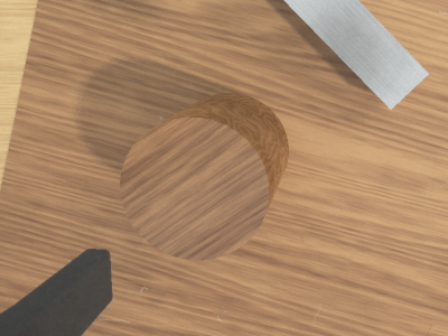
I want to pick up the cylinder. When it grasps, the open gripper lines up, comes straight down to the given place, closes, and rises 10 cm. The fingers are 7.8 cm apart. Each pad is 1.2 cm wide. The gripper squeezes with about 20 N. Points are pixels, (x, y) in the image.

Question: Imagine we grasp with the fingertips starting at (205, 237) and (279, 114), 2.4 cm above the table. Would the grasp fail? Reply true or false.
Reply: false
